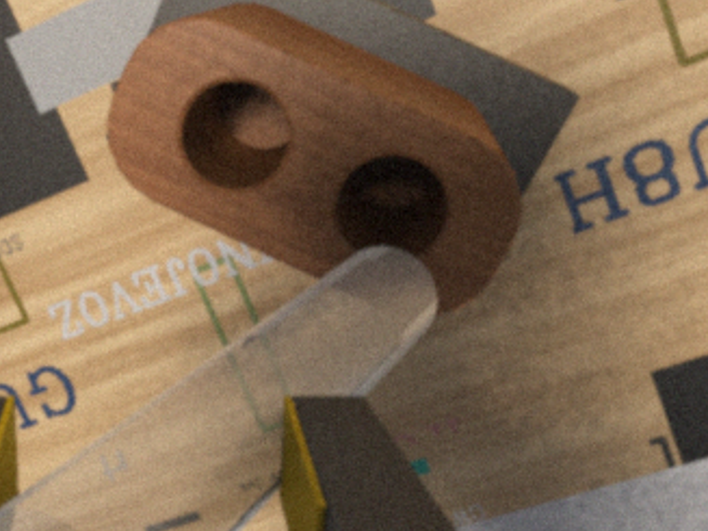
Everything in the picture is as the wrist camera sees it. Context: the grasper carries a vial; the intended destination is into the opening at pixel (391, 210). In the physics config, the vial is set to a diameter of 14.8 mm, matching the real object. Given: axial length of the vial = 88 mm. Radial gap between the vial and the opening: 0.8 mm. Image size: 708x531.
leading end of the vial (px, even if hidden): (387, 295)
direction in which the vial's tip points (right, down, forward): [0.48, -0.28, 0.83]
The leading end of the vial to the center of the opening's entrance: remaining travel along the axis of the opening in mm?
Unclear when looking along the axis: probably 7 to 24 mm. A look from the side would settle it.
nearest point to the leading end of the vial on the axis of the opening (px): (390, 225)
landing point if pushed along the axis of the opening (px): (387, 277)
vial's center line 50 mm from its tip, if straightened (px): (382, 440)
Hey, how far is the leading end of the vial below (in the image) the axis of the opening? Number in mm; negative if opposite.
10.3
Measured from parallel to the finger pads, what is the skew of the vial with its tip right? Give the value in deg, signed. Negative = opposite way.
29
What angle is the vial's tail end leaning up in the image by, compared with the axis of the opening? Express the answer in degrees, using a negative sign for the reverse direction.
0
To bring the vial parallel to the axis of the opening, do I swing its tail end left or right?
right
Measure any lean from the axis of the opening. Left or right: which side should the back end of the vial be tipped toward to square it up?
Right
